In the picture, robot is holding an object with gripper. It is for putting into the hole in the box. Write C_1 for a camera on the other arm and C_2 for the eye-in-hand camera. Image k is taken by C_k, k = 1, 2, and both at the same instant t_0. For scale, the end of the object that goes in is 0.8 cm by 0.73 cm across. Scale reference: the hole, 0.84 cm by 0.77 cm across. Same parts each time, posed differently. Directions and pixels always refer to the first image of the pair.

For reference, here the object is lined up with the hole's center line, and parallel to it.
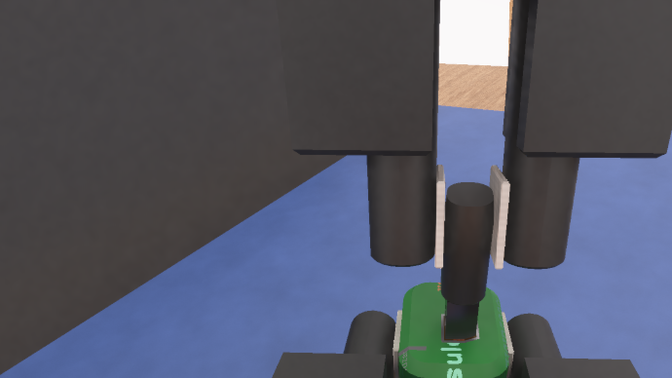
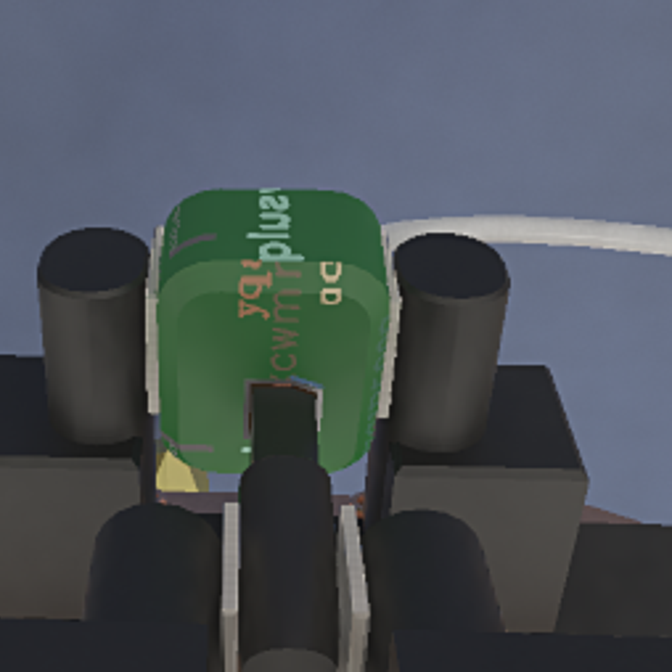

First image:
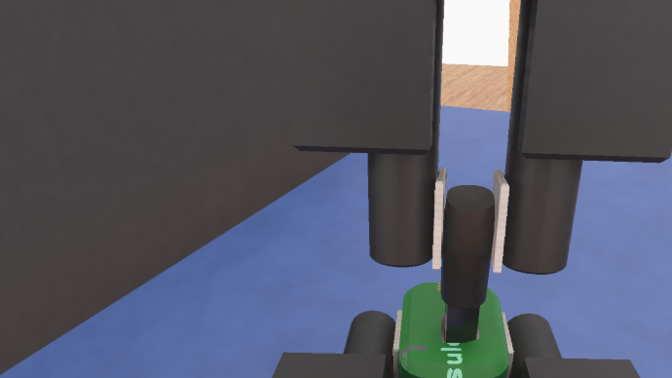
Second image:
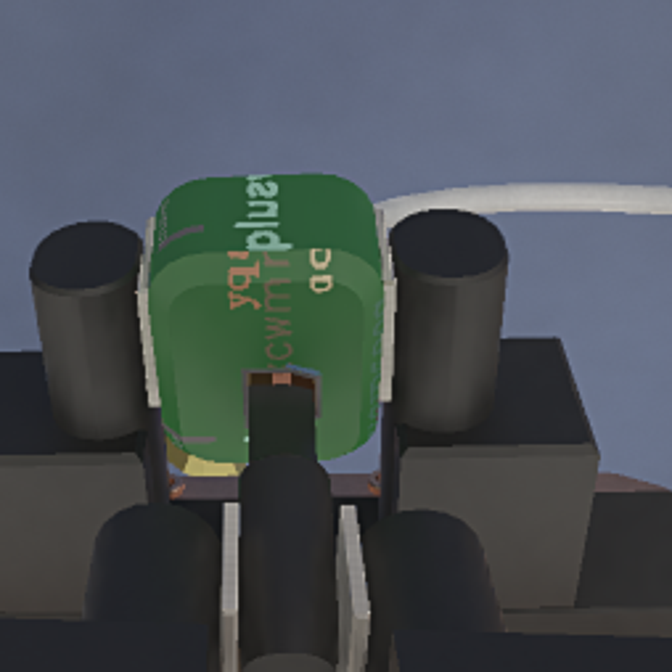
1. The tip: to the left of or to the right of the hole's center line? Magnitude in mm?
0.1 mm right
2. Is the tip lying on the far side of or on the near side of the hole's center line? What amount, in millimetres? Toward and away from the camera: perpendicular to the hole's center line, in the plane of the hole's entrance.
1.3 mm to the near side
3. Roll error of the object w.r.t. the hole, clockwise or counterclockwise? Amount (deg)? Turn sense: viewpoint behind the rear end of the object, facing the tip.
1 degree counterclockwise
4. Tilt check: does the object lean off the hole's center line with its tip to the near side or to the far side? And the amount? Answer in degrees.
0 degrees
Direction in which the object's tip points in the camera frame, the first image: [0.00, 0.79, 0.61]

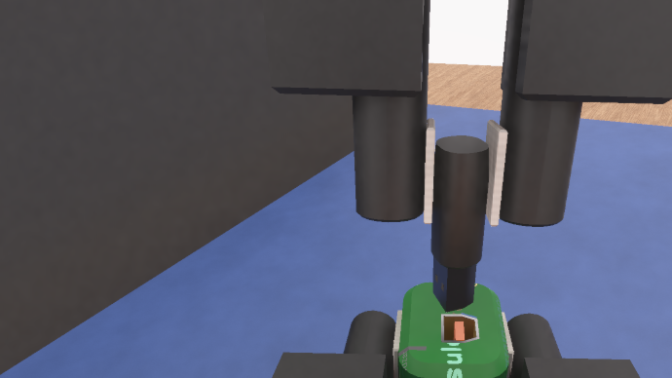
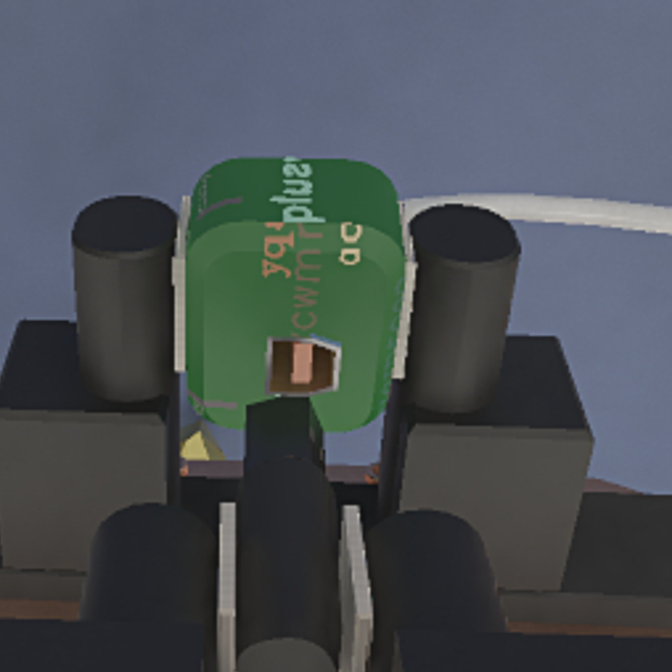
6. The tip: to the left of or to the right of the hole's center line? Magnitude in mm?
1.9 mm left
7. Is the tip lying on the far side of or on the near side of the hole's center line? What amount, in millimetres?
0.3 mm to the near side
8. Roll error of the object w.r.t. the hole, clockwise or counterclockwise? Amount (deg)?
22 degrees counterclockwise
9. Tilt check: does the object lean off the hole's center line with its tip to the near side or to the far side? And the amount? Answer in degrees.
3 degrees to the near side
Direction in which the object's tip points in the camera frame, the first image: [0.00, 0.83, 0.56]
